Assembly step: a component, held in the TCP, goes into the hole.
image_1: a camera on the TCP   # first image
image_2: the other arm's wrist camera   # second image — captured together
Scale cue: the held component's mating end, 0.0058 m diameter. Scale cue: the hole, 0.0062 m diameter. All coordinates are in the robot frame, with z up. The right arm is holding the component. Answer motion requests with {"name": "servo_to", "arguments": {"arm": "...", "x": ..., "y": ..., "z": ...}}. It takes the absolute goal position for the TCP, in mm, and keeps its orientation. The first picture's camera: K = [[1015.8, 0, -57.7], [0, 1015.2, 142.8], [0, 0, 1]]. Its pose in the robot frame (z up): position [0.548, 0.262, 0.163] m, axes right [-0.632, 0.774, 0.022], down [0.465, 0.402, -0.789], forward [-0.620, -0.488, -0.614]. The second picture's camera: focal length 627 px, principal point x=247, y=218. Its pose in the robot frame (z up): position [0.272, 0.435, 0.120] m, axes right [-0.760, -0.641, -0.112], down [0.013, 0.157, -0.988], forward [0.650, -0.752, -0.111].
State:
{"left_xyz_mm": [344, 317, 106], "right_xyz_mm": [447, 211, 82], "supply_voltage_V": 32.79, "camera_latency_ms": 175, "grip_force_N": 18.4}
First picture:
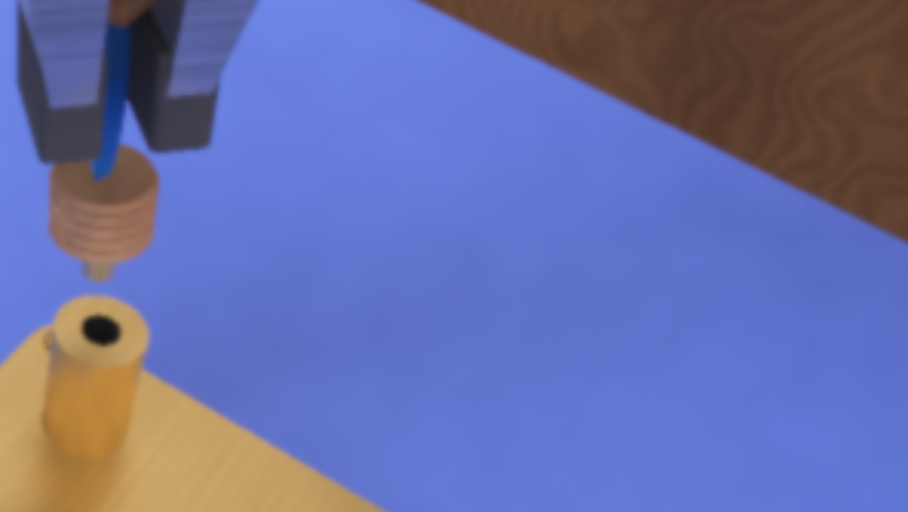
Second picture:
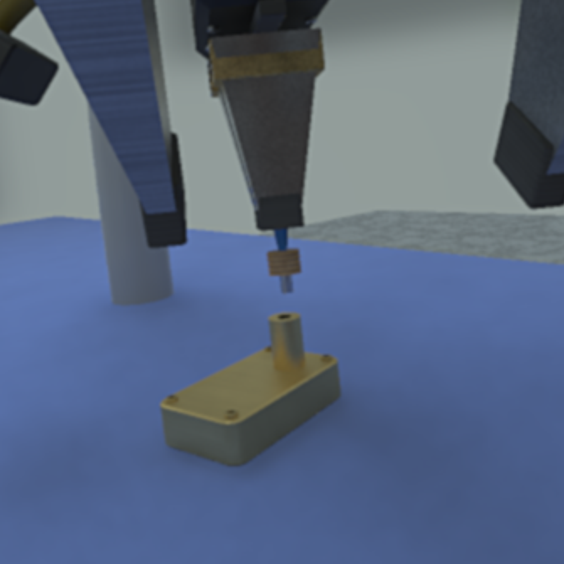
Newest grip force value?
18.4 N
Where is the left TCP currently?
[344, 317, 106]
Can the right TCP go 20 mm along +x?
{"name": "servo_to", "arguments": {"arm": "right", "x": 467, "y": 211, "z": 82}}
